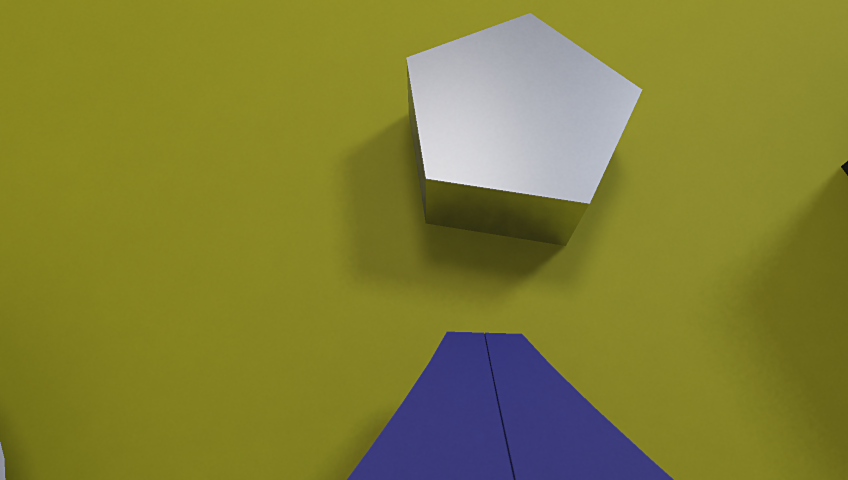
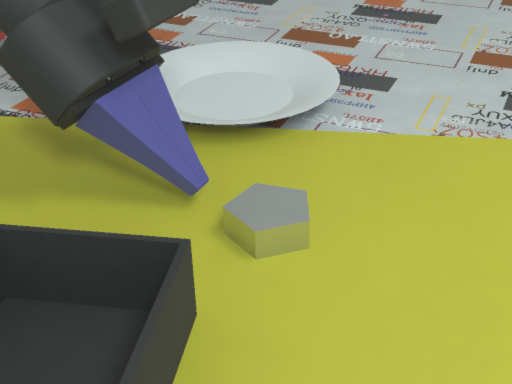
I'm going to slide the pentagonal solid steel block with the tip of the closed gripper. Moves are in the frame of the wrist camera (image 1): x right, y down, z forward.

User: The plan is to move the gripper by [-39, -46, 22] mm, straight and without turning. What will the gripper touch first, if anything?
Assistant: Nothing

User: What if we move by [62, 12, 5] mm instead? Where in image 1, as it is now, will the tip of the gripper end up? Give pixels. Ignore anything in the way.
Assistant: [801, 406]

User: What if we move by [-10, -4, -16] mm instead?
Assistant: [430, 344]

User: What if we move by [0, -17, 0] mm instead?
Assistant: [482, 257]

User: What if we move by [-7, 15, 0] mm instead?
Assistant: [446, 432]

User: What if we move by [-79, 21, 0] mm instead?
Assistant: [53, 466]

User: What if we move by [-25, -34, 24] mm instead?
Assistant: [363, 182]
